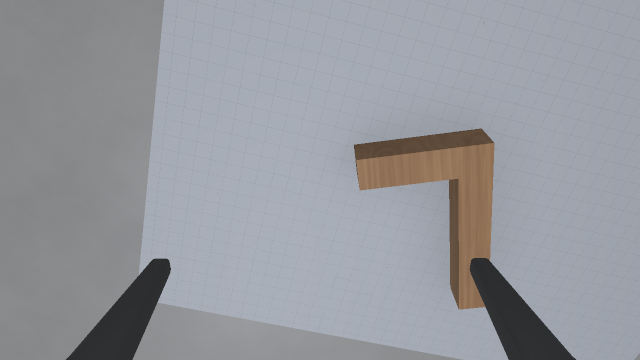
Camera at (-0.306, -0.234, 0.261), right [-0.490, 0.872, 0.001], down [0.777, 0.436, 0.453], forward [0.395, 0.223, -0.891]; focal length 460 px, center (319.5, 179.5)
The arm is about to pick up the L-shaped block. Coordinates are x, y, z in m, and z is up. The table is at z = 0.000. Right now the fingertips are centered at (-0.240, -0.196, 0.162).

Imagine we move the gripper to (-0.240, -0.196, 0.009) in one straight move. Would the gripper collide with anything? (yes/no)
no

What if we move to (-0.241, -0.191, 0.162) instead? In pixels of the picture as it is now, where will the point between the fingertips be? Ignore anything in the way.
(339, 269)

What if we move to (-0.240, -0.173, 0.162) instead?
(395, 298)
